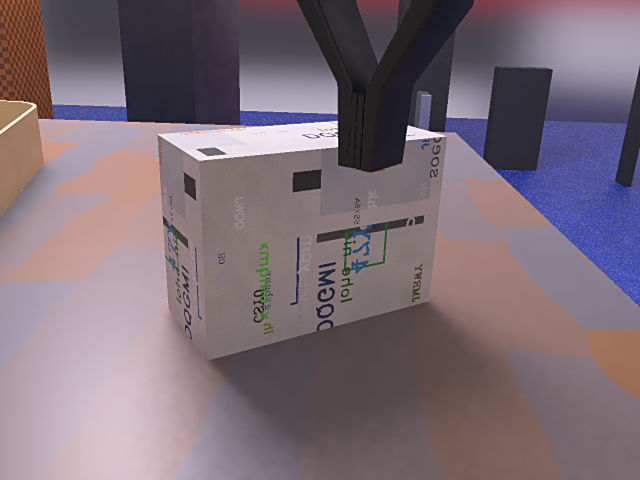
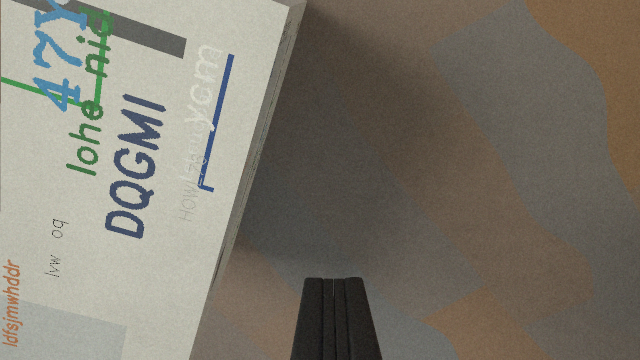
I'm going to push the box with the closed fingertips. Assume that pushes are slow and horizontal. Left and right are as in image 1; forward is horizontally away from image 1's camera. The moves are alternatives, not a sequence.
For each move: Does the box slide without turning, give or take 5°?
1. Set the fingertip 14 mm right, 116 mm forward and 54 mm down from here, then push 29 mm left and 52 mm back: No.
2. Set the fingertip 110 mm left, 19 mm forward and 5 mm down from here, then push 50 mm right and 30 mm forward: No.
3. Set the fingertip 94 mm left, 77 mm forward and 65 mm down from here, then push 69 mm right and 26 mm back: No.
